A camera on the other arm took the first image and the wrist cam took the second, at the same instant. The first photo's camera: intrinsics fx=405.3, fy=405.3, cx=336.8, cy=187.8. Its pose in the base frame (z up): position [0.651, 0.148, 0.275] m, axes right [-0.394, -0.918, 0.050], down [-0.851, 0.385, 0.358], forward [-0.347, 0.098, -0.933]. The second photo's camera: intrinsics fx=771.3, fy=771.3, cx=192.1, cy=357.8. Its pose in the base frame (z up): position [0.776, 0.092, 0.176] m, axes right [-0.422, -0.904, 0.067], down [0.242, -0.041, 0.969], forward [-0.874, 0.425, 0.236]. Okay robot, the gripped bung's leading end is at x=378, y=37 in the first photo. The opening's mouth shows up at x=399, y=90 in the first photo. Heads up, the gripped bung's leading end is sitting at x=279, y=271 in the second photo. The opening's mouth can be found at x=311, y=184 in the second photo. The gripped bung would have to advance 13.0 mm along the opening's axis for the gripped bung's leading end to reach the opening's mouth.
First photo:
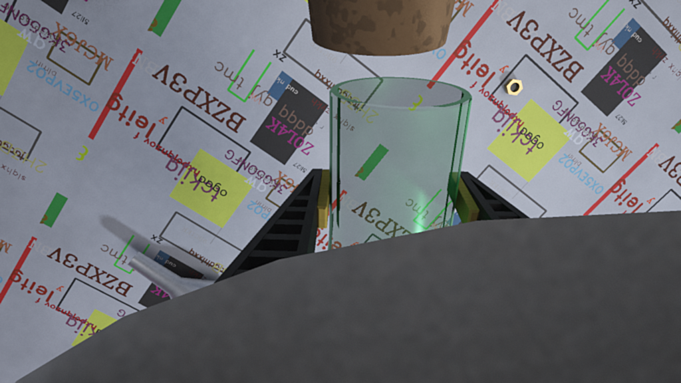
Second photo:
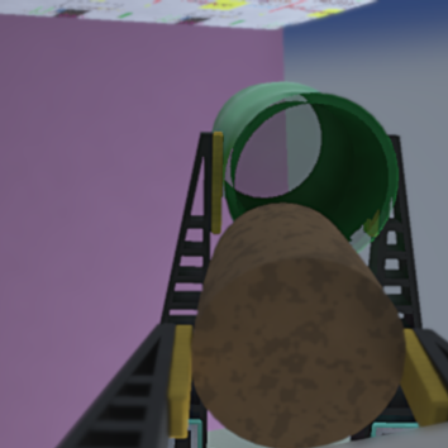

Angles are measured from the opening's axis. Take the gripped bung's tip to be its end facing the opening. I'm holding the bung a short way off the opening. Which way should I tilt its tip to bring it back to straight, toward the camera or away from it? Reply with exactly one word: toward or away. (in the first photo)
toward

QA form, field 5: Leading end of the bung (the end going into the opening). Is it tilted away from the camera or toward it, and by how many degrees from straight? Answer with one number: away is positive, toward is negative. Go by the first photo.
7.3°

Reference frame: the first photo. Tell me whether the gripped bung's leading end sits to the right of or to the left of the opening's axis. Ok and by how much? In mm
5 mm left

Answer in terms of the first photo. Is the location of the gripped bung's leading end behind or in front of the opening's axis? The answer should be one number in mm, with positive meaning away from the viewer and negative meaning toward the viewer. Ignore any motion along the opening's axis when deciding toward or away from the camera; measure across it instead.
-15

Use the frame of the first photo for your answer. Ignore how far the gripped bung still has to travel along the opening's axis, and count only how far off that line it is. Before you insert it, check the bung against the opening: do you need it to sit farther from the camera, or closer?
Farther
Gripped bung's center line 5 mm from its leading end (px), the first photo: x=379, y=8
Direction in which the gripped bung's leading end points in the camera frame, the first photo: [0.00, 0.83, 0.55]
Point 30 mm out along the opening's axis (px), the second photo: x=336, y=207
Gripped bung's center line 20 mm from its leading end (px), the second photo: x=288, y=316
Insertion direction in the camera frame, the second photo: [0.02, -0.33, 0.94]
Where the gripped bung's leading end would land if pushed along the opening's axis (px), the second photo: x=273, y=256
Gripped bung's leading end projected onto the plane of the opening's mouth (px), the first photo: x=375, y=105

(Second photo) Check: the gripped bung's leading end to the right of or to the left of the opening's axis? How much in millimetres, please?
7 mm left

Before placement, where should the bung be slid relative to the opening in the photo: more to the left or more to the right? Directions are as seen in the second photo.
It should be slid more to the right.
